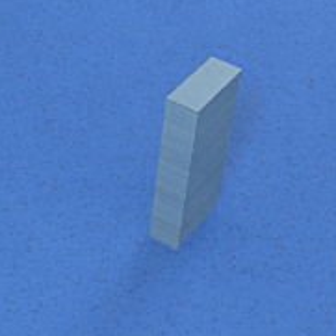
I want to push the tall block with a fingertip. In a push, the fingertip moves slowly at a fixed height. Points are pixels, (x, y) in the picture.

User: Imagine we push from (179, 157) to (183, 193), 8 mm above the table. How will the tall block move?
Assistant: It slides, and turns clockwise by about 30° (seen from above).
